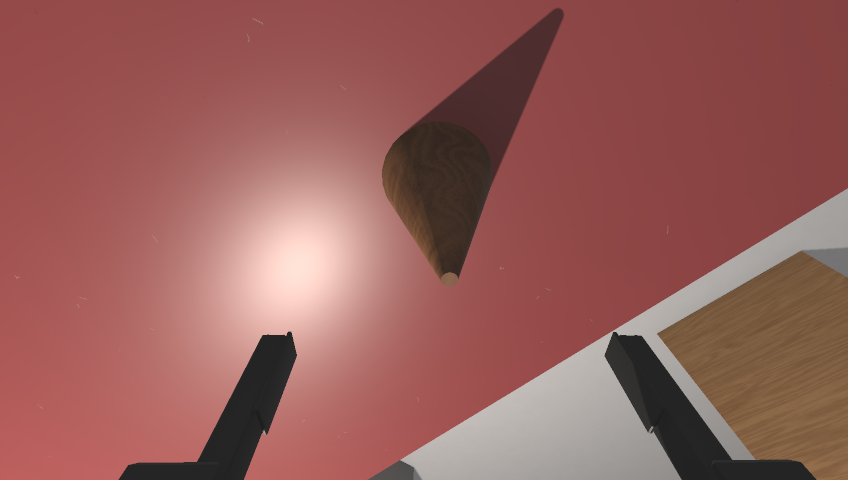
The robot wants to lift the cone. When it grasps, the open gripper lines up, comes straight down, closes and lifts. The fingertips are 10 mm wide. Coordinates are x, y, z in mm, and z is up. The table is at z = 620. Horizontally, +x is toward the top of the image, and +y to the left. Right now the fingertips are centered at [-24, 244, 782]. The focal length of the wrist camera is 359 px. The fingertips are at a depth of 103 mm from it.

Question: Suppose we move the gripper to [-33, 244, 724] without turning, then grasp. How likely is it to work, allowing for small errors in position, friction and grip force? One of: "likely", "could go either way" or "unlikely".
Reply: likely

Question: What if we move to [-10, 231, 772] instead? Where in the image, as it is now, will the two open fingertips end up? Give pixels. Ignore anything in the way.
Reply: [341, 282] and [649, 283]

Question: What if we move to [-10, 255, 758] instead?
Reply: [274, 257] and [553, 259]

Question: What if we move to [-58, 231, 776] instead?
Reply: [355, 402] and [612, 401]

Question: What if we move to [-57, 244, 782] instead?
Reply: [312, 416] and [582, 415]

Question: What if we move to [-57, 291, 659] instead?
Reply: [287, 235] and [431, 235]

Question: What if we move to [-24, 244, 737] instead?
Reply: [328, 258] and [557, 259]

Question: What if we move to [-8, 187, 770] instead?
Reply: [493, 272] and [795, 273]
